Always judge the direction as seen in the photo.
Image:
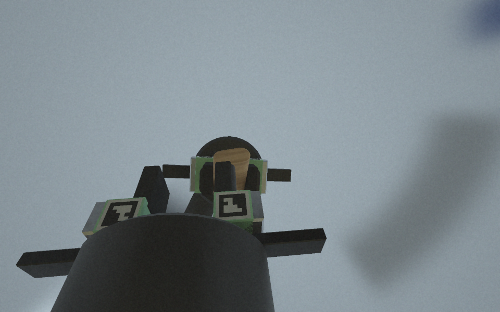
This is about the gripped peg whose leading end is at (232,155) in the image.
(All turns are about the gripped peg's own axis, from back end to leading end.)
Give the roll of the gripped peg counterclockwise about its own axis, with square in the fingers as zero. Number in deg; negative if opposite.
16
